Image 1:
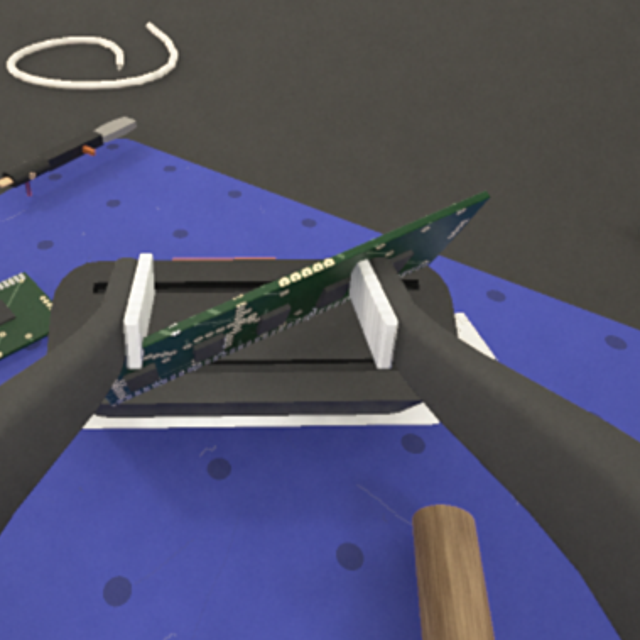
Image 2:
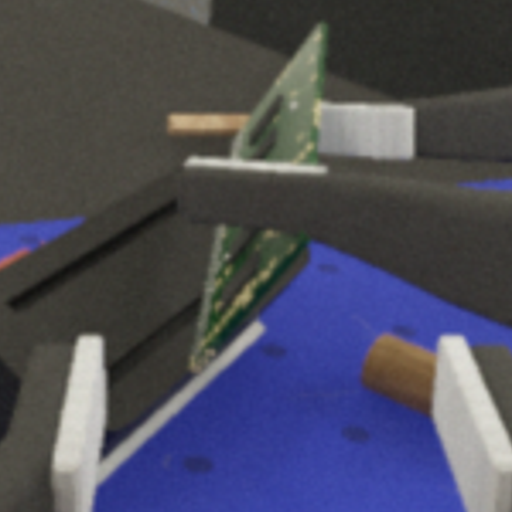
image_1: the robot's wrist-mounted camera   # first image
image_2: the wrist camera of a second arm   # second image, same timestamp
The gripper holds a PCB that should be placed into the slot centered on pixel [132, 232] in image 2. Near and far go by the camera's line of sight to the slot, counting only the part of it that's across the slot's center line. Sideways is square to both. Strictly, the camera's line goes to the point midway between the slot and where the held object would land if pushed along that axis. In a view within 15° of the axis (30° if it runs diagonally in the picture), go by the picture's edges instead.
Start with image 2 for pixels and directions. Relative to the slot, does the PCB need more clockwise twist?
Yes.
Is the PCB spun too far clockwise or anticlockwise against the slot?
anticlockwise
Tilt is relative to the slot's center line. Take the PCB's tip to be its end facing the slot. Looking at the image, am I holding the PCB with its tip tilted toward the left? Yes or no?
No
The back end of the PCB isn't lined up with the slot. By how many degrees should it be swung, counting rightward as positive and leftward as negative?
+2°
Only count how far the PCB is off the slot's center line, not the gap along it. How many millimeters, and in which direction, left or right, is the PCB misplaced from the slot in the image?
13.8 mm, right
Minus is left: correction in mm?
-13.8 mm
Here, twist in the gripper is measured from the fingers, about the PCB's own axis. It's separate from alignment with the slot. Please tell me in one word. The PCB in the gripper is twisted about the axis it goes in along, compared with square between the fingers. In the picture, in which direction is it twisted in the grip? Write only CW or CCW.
CCW
